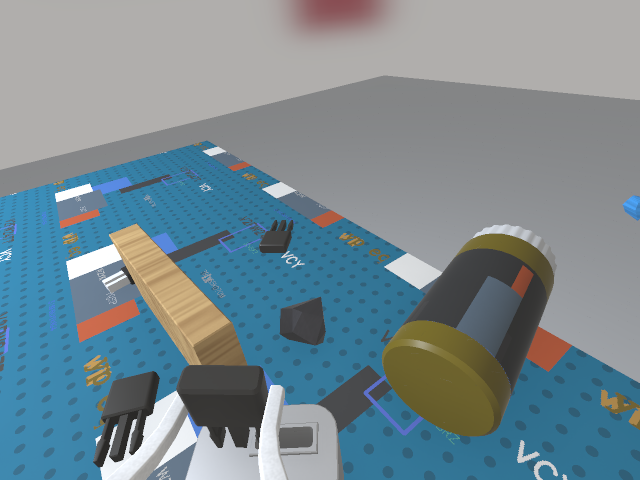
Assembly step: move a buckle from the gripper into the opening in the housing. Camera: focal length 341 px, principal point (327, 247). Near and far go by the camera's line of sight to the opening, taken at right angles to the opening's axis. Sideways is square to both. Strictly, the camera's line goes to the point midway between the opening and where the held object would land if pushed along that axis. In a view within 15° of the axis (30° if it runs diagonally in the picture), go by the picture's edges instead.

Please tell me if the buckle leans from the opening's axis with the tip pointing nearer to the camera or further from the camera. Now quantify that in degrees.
further, 7 degrees

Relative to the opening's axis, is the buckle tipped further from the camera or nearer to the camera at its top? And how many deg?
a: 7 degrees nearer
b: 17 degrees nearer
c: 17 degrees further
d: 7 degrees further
a

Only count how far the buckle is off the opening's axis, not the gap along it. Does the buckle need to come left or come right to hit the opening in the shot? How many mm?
Right, 13.1 mm

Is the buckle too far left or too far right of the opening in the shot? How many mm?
Left, 13.1 mm

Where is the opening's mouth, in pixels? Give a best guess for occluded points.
(284, 437)

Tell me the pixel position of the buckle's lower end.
(243, 439)

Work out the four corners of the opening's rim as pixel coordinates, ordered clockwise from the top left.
(257, 428), (313, 426), (312, 447), (254, 449)

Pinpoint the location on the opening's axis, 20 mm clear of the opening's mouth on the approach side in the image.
(274, 407)

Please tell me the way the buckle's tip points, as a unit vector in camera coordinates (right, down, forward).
[-0.01, 0.76, 0.65]

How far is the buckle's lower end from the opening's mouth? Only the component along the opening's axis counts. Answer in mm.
1.2 mm

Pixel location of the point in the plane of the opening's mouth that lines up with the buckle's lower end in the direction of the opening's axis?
(244, 441)
